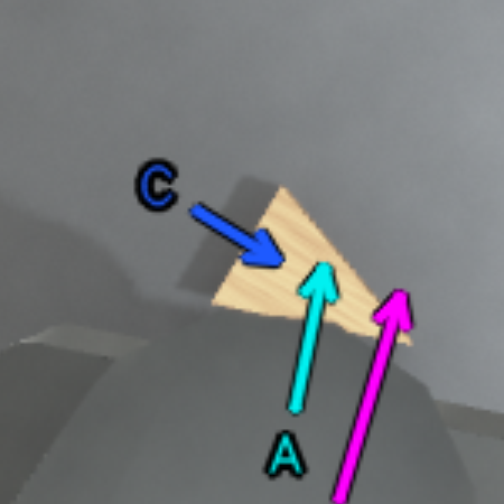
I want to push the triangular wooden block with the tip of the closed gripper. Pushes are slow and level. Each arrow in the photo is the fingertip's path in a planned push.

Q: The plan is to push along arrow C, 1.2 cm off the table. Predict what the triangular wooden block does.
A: It slides along with almost no turn.

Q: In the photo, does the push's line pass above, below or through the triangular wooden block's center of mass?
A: Through it

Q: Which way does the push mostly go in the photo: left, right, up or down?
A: right
